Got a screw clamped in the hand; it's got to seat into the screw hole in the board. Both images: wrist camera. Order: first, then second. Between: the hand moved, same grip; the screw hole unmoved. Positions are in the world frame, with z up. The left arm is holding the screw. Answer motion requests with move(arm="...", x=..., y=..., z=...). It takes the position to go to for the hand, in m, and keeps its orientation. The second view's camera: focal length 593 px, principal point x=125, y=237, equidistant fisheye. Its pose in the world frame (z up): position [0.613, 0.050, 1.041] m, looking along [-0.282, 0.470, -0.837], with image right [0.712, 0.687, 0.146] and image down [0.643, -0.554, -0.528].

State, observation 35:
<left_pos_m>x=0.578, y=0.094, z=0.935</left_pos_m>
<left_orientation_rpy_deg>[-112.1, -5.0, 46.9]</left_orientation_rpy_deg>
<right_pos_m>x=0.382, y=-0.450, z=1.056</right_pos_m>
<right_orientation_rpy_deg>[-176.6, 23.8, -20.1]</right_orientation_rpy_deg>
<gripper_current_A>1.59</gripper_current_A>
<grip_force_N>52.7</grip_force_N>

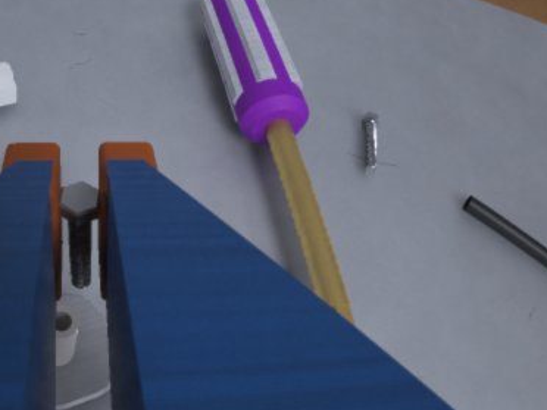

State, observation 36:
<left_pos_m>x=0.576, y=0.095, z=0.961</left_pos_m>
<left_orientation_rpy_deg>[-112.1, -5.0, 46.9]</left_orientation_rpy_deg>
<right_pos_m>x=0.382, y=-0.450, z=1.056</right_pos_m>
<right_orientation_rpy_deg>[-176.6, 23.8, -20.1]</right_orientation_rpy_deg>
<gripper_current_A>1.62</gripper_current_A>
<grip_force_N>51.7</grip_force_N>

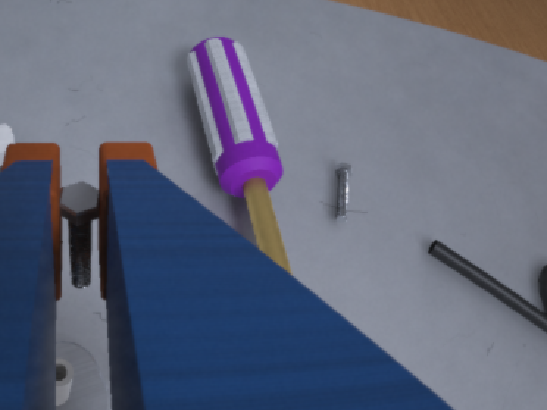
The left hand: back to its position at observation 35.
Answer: move(arm="left", x=0.578, y=0.094, z=0.935)

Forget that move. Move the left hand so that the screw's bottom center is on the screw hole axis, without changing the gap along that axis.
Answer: move(arm="left", x=0.578, y=0.089, z=0.961)

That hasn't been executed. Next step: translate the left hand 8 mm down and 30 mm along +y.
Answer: move(arm="left", x=0.576, y=0.125, z=0.953)
